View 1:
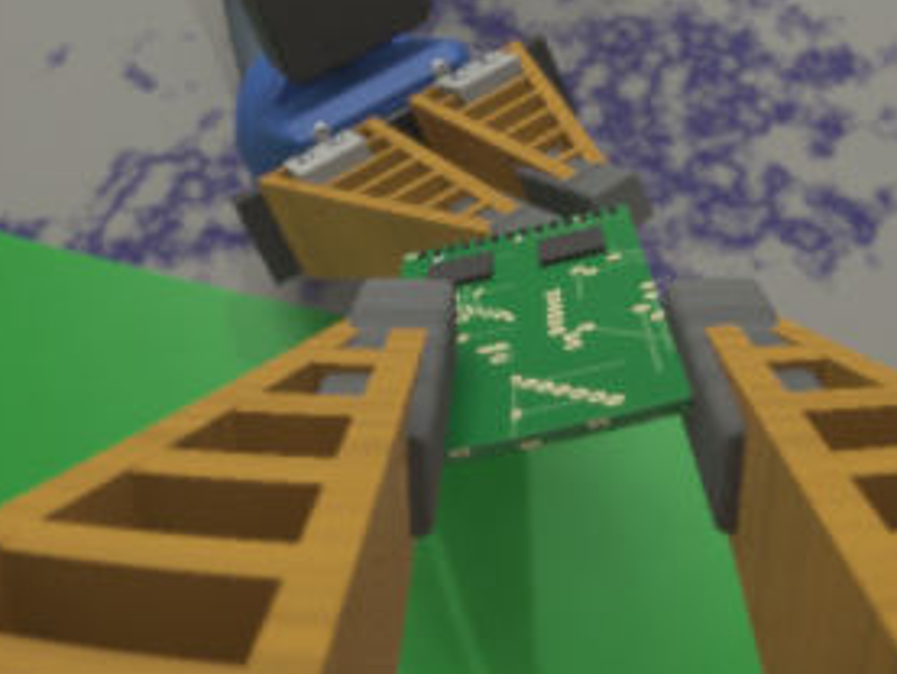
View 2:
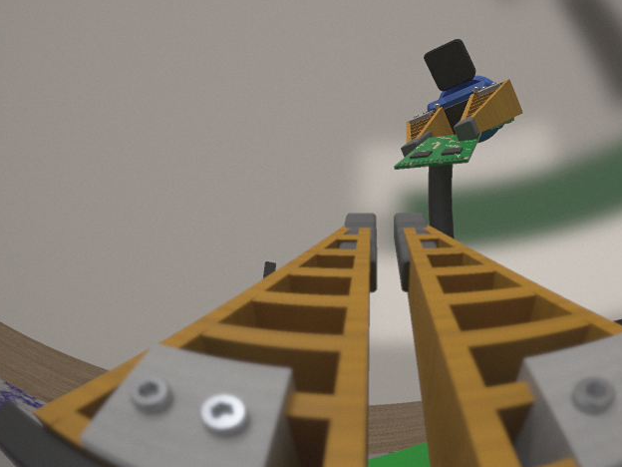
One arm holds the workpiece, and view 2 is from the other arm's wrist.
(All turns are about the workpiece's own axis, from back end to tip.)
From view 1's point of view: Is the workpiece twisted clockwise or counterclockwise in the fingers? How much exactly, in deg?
14 deg counterclockwise
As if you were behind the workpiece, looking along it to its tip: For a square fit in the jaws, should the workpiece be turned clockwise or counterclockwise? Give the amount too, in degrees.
14 deg clockwise
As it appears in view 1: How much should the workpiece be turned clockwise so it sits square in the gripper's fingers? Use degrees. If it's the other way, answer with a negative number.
14
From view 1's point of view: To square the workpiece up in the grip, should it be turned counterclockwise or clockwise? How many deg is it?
14 deg clockwise
